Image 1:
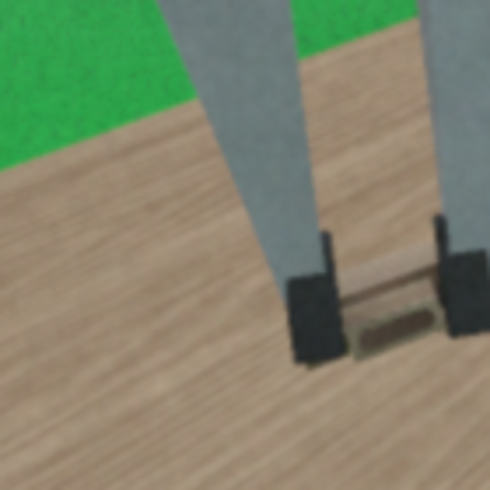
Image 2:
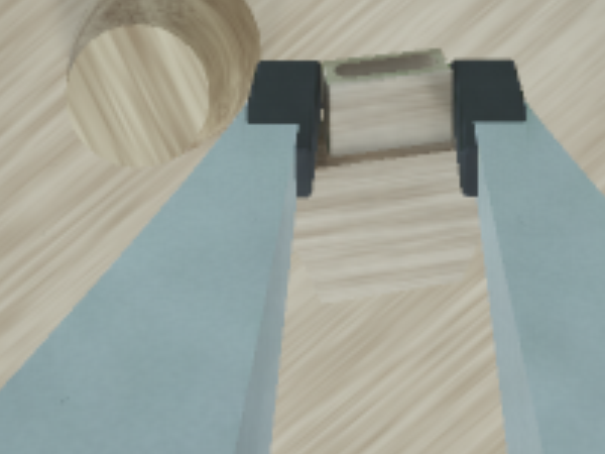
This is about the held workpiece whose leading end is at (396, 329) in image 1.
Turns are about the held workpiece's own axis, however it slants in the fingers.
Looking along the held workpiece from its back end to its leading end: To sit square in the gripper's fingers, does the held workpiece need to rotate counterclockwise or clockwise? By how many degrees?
12.4 deg counterclockwise
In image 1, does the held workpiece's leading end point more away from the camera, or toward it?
toward
